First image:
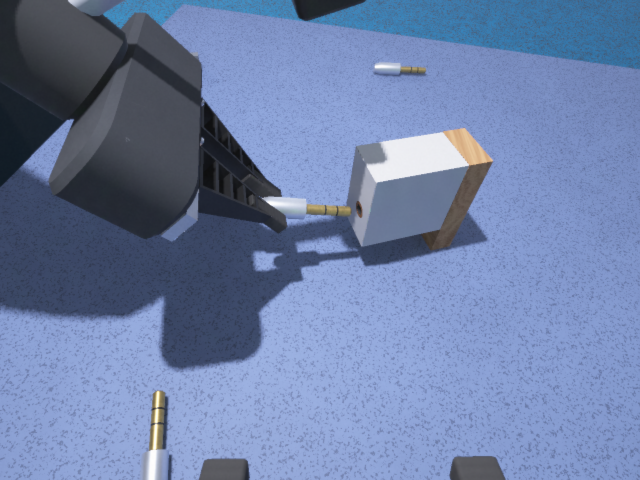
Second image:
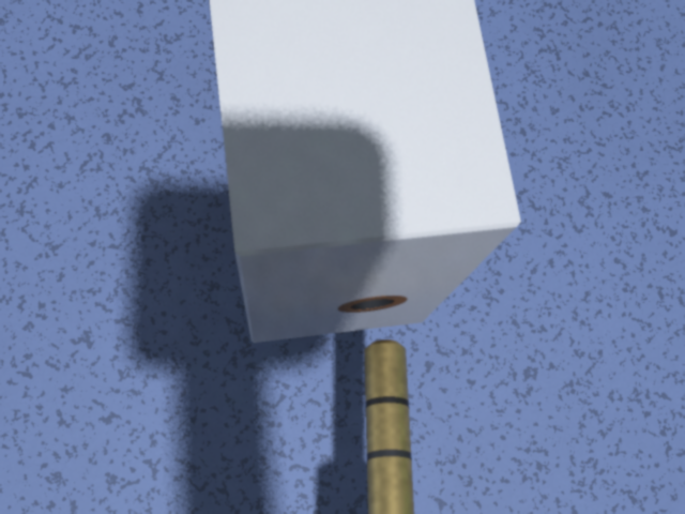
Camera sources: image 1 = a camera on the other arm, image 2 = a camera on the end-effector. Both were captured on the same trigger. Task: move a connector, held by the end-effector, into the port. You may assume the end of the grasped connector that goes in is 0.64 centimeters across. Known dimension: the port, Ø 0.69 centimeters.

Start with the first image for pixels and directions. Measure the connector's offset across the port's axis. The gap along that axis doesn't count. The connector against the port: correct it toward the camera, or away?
away
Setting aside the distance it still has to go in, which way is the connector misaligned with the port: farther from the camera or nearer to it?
Nearer
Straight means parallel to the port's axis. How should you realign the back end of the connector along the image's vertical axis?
Tilt it down
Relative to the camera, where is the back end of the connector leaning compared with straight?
Toward the camera
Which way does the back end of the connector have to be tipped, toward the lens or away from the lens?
Away from the lens
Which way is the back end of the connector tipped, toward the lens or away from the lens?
Toward the lens
